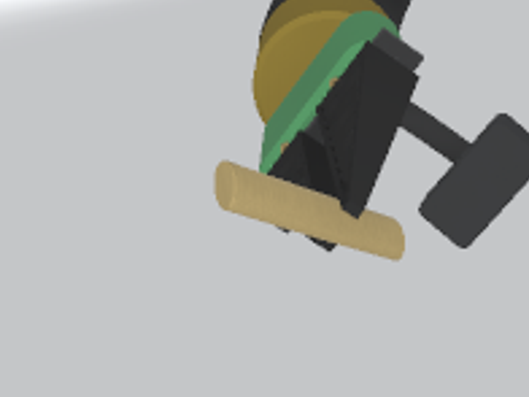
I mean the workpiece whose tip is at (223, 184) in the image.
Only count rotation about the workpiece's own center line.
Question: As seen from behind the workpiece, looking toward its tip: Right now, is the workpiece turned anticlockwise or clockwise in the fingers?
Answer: Anticlockwise
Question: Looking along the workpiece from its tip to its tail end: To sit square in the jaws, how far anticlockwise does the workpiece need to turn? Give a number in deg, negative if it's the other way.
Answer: 19
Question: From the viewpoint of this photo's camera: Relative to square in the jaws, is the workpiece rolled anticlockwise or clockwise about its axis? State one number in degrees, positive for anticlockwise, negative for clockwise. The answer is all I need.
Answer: -19
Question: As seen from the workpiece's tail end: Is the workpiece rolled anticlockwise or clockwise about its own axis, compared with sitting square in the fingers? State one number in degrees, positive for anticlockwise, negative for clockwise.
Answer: 19
